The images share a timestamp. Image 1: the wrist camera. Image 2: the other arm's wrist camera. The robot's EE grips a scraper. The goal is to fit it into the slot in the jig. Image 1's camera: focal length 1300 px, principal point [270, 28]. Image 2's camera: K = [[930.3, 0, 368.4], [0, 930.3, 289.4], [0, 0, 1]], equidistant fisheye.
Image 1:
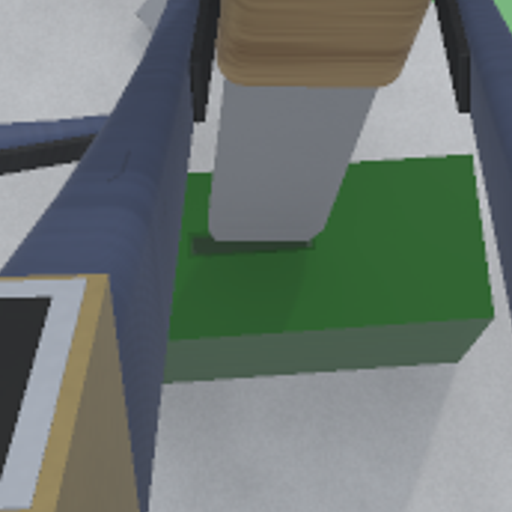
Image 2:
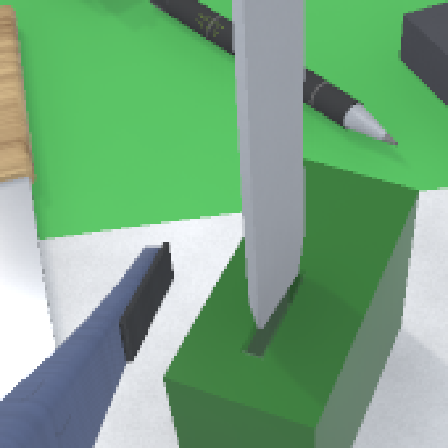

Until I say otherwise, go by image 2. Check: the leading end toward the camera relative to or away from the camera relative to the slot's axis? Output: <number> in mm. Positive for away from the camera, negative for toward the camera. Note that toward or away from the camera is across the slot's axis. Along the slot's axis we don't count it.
+2

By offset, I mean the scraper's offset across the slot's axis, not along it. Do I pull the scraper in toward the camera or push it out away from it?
Pull it in toward the camera, 2 mm.

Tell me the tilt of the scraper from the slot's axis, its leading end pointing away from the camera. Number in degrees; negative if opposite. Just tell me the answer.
-5.5

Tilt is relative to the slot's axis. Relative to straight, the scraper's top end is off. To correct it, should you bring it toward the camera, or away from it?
toward
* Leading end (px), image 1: [262, 238]
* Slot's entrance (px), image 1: [251, 240]
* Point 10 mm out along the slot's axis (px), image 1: [249, 225]
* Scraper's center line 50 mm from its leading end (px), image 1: [290, 124]
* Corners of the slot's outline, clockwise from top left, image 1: [191, 236], [309, 227], [311, 245], [191, 254]
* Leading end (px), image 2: [278, 299]
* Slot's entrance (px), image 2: [274, 310]
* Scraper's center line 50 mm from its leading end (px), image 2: [271, 52]
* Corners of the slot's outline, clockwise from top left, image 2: [287, 268], [302, 272], [261, 355], [245, 349]
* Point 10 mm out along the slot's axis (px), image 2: [273, 273]
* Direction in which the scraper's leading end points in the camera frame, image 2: [-0.04, 0.70, 0.71]
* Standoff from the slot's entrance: 1 mm
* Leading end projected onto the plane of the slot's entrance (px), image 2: [278, 302]
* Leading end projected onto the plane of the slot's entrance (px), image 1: [262, 239]
